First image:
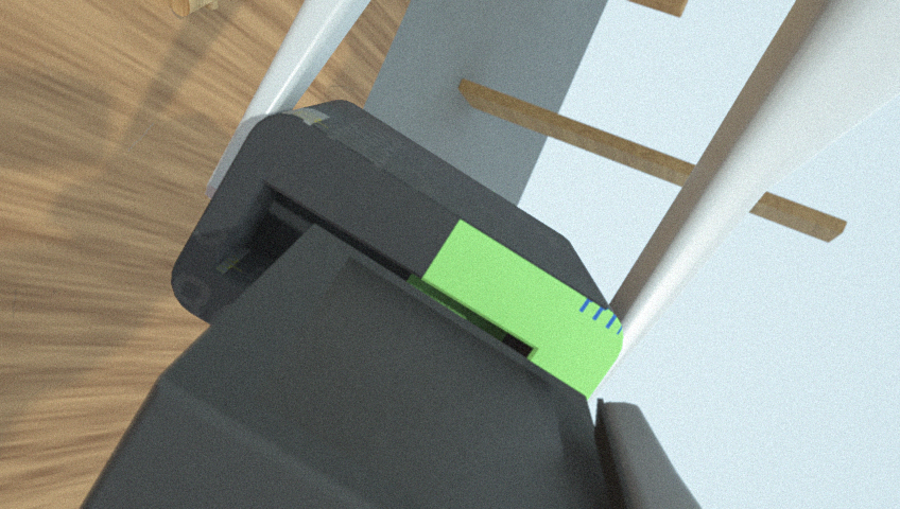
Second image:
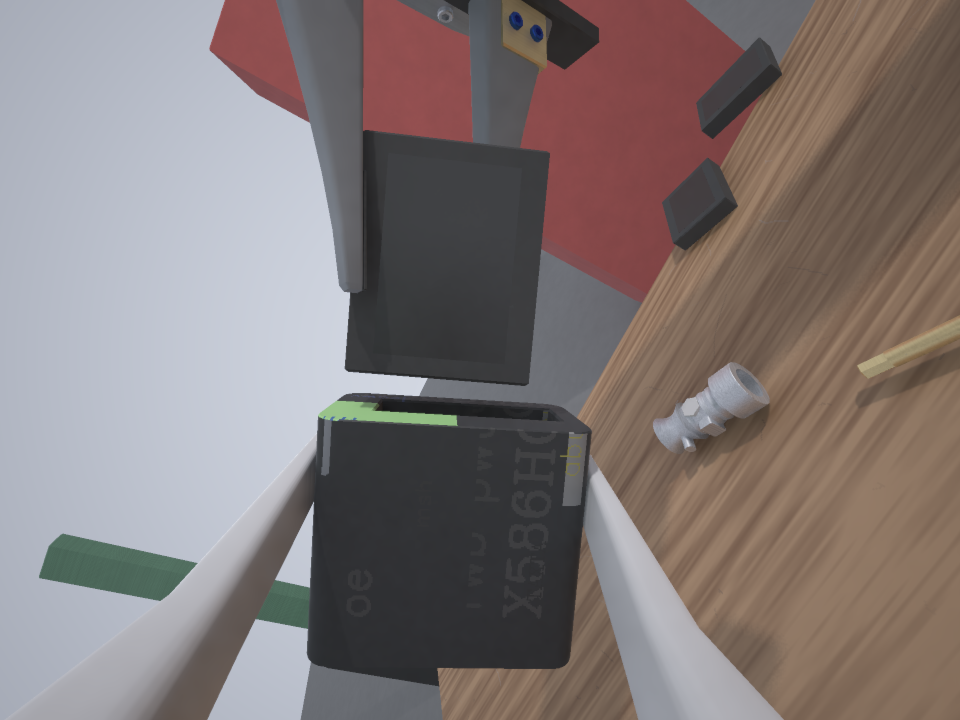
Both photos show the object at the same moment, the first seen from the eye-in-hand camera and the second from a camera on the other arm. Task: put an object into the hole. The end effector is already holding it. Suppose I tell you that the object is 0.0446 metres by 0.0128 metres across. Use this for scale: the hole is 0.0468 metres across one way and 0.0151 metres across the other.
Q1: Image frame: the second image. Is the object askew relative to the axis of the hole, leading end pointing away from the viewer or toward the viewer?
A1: Toward
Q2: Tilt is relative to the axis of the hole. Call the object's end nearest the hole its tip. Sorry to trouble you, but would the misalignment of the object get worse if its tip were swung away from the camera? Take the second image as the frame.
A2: No
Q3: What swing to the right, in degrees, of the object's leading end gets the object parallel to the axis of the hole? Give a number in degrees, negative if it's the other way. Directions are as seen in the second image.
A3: 1
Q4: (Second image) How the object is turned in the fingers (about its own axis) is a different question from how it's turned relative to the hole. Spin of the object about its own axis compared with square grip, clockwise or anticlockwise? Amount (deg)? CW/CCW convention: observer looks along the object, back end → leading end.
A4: Clockwise, 32°
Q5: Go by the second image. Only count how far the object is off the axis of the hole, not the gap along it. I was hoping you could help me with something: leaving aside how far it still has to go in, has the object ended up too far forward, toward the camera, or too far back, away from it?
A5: forward
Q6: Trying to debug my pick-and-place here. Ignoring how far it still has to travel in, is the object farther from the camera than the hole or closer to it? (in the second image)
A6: Closer
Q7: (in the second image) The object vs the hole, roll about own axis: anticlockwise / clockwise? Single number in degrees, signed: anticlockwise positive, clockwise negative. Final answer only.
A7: -1
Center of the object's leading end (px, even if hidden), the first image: (427, 345)
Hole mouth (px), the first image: (375, 309)
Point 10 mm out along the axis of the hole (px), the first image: (368, 329)
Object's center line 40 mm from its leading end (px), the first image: (398, 488)
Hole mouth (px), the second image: (468, 409)
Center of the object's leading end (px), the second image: (438, 376)
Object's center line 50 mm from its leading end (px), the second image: (455, 179)
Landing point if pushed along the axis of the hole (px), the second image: (436, 409)
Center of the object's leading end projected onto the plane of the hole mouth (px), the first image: (430, 327)
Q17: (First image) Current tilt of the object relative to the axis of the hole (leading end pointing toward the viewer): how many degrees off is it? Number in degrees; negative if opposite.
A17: 1
